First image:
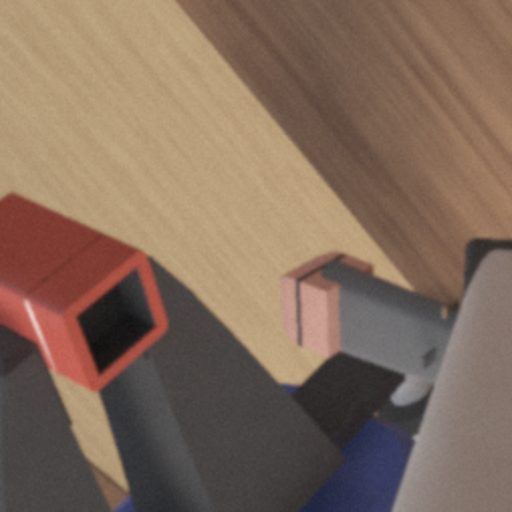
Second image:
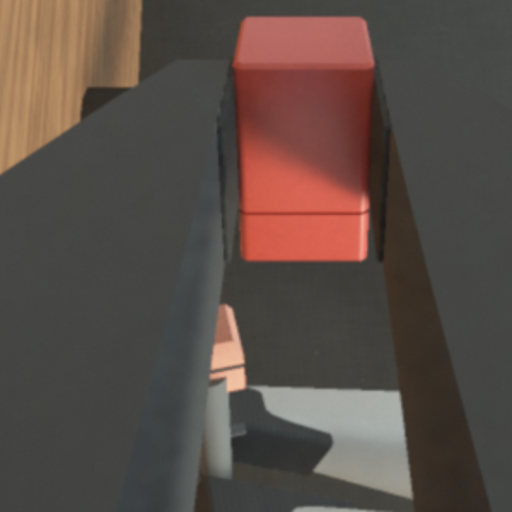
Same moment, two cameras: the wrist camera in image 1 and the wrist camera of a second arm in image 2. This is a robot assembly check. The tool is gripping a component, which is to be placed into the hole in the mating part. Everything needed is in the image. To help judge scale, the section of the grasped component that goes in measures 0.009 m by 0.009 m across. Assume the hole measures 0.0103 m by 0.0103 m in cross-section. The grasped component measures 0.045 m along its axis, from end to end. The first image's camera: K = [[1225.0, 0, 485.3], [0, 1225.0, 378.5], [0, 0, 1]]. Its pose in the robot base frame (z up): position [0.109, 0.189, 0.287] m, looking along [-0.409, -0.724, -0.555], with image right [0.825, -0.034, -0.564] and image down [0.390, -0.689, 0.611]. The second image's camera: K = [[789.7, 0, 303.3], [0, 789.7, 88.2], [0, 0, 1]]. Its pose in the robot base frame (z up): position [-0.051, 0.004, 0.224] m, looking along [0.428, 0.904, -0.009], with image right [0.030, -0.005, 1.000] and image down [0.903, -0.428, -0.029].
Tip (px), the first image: (299, 291)
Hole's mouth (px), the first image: (118, 321)
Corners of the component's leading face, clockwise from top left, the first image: (280, 276), (317, 256), (318, 304), (282, 326)
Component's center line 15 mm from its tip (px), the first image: (396, 328)
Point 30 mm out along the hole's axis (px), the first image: (303, 412)
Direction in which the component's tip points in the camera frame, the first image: [-0.84, -0.33, 0.44]
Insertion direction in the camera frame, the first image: [-0.84, -0.37, 0.39]
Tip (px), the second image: (203, 326)
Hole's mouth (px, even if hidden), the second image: (303, 223)
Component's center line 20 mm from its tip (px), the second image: (212, 425)
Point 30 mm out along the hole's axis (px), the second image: (303, 405)
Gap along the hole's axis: 19.3 mm
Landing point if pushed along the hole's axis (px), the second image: (195, 207)
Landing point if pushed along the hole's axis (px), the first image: (184, 240)

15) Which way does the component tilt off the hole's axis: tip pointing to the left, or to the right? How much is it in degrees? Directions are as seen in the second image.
0°

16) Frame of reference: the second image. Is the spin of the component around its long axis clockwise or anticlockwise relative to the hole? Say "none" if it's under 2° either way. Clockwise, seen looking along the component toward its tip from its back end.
Clockwise

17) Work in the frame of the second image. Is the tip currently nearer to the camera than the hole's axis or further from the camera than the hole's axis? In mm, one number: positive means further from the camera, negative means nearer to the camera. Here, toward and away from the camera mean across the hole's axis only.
4.7

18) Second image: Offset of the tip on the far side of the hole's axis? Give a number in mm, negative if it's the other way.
4.7

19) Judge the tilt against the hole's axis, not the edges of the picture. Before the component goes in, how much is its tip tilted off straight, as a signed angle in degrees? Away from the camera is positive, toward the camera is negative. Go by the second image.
-4°

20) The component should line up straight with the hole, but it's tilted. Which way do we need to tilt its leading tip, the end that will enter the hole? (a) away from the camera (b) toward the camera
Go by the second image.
a

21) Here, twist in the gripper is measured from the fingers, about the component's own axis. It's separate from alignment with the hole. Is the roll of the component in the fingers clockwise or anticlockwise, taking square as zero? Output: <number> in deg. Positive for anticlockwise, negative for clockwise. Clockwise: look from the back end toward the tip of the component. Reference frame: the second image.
0

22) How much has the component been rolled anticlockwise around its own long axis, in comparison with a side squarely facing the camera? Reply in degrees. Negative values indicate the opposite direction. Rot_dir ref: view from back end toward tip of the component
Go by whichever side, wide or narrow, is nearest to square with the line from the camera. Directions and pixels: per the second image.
-4
